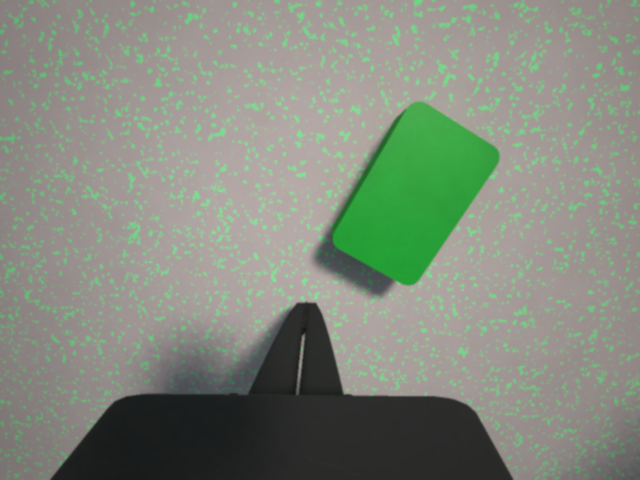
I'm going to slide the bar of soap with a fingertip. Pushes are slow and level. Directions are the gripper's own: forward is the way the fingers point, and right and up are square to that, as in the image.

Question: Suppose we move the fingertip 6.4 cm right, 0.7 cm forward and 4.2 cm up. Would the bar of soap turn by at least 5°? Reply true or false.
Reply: true

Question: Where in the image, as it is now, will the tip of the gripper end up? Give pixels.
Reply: [426, 231]

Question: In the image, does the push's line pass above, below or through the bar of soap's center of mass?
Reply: Below it

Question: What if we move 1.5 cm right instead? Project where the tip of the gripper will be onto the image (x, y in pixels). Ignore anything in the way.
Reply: [332, 305]
